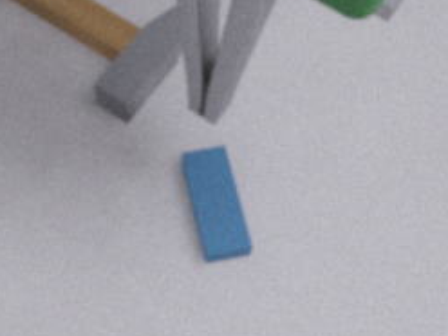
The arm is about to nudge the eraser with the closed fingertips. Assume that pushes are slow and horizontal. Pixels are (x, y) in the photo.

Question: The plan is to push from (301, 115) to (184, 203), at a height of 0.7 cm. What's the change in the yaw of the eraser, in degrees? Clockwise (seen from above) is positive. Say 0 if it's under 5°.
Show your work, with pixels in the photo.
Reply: In the photo, it goes mostly left.
The center of mass is at (215, 203).
The push's line passes above the center of mass.
Pushing left, above the center of mass, turns it counterclockwise.
Answer: -60
